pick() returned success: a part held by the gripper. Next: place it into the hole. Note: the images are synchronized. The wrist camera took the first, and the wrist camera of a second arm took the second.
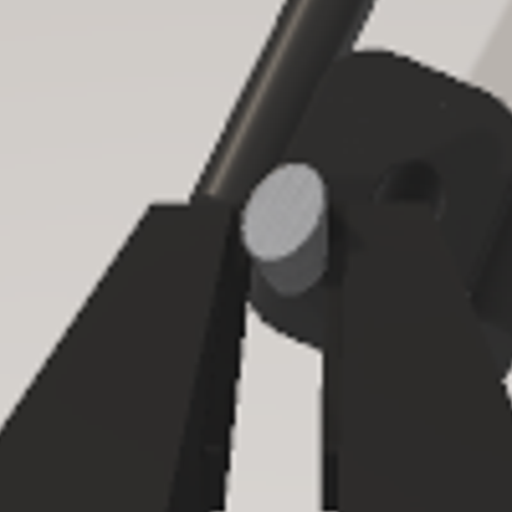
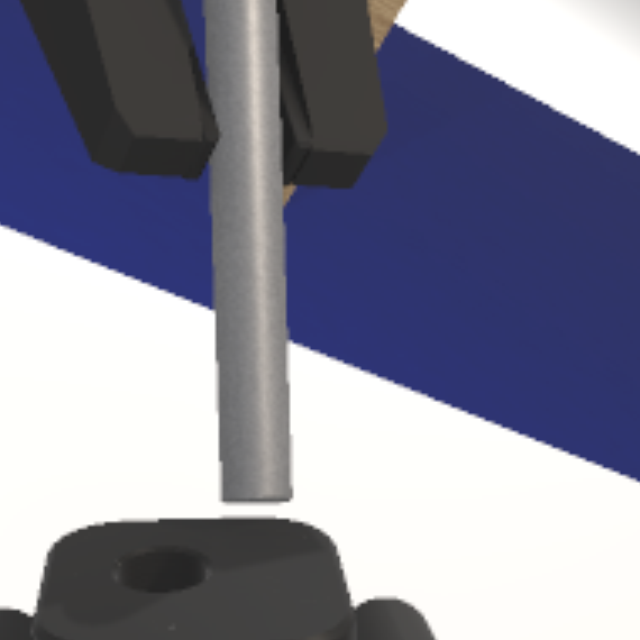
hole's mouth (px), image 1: (409, 201)
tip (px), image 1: (299, 255)
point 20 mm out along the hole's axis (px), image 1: (441, 113)
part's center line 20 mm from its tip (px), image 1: (293, 239)
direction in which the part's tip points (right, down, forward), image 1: [-0.02, 0.17, 0.99]
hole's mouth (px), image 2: (162, 568)
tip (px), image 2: (257, 502)
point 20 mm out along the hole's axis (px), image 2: (152, 300)
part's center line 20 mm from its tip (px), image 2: (248, 251)
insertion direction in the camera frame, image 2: [0.02, 0.92, 0.39]
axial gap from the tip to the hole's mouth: 1.4 mm
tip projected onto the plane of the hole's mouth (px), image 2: (257, 519)
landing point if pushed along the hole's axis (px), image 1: (298, 261)
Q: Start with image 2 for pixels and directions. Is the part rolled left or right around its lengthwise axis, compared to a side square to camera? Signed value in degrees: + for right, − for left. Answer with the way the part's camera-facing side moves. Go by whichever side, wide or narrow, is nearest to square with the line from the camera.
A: -5
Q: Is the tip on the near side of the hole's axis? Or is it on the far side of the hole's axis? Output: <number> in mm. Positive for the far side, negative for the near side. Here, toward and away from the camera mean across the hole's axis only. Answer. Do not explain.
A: 10.9
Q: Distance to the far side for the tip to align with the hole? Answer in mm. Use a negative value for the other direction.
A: -10.9
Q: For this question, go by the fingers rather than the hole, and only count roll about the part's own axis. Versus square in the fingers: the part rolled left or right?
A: left
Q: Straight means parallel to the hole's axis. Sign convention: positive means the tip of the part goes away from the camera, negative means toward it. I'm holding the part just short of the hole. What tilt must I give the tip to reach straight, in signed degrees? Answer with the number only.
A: 20
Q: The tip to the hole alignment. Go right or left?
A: left
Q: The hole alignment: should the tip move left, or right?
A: left
